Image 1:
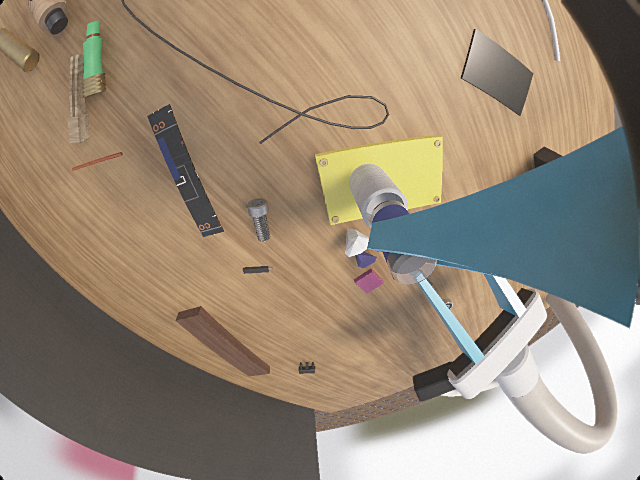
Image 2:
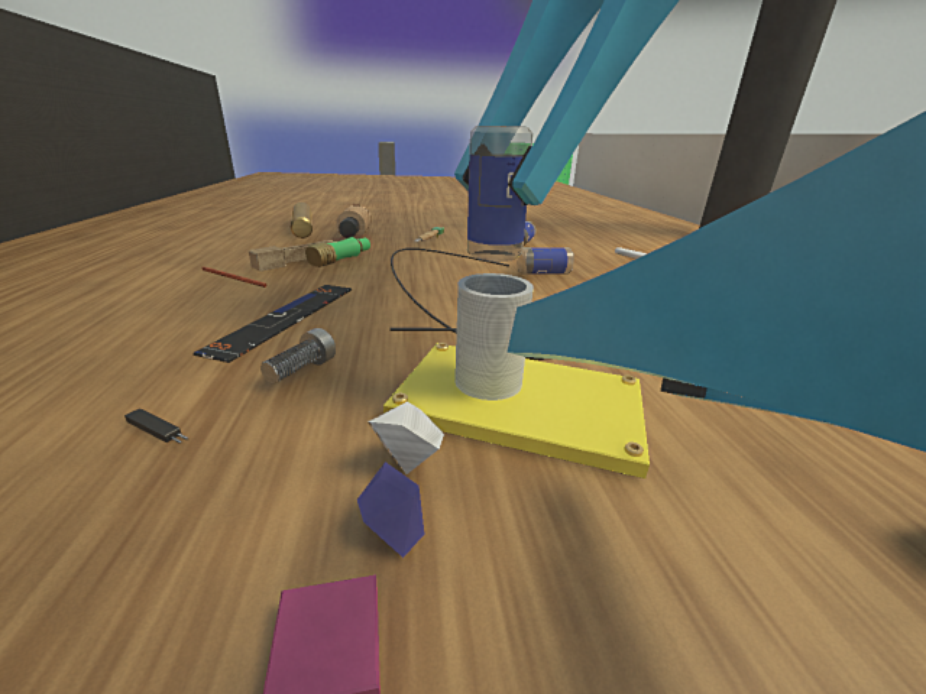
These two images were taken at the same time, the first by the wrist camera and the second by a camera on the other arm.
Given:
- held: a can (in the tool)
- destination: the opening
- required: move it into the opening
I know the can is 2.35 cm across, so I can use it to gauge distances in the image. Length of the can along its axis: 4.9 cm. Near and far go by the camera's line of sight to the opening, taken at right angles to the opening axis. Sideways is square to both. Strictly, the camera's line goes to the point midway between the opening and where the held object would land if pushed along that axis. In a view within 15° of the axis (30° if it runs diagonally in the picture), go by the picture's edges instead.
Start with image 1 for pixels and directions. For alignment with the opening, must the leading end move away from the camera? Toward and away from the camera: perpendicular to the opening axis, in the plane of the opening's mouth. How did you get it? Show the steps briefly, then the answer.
Image 1: leading end at (387, 215), opening at (385, 210)
Image 2: leading end at (494, 255), opening at (495, 284)
Let g be the gap along the axis, d the offset away from image 1's camera, and s the offset to the right in image 1
s ≈ -0.6 mm
In image 1 it looks 3.2 mm out along the axis: 0.57 g + 0.82 d = 3.2
In image 2 it looks 12.0 mm out along the axis: 0.95 g - 0.31 d + 0.06 s = 12.0
Solving: g = 11.4 mm, d = -4.0 mm
Answer: yes
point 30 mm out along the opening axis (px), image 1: (401, 236)
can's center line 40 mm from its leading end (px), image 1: (410, 258)
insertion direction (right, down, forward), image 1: [-0.08, -0.59, 0.80]
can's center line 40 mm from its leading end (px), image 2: (500, 151)
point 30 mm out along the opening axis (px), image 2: (500, 211)
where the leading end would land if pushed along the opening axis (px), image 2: (492, 281)
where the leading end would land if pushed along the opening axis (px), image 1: (382, 206)
